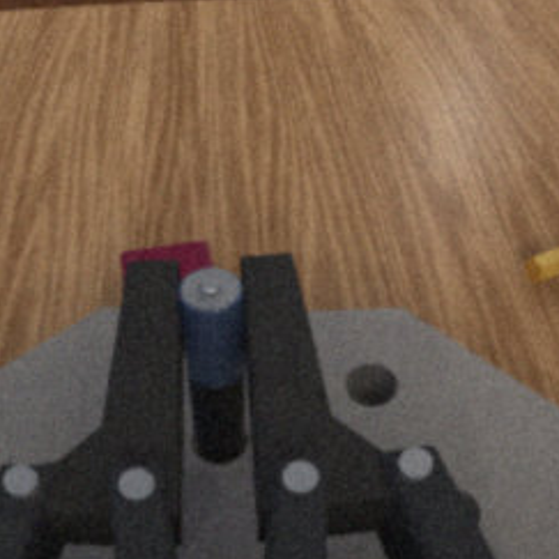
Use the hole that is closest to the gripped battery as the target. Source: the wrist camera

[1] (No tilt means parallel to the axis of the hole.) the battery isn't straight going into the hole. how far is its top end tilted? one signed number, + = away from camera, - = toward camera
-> +3.9°
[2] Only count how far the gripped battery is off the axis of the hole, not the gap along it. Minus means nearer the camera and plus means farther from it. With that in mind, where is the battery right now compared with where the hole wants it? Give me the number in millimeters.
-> -1.9 mm
